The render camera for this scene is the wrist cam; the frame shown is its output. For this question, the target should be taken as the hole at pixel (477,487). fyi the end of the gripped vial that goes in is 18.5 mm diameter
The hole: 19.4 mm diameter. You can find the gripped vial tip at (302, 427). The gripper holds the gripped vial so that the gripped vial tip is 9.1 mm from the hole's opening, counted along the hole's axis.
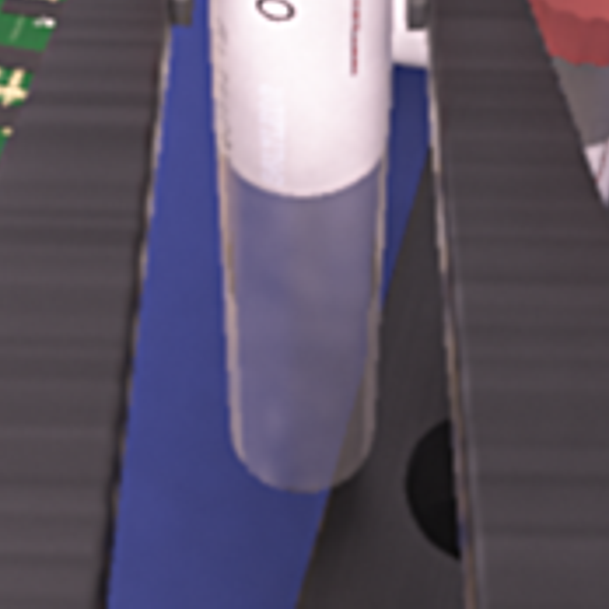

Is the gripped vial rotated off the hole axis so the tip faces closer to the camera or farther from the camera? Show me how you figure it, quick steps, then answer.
If it were straight, the gripped vial would be seen about 24° from end-on
It's seen about 31° from end-on
Its rear end leans 31 - 24 = 7° farther from the camera, so its tip points closer to the camera
So: Closer
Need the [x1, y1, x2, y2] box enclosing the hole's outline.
[405, 414, 550, 565]
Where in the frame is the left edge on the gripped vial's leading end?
(239, 417)
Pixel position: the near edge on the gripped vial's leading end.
(292, 488)
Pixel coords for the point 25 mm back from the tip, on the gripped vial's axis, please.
(302, 310)
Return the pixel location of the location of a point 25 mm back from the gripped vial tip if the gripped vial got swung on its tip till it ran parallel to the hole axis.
(304, 334)
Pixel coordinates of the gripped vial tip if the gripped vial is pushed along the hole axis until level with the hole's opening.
(301, 457)
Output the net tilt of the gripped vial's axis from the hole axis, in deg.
7
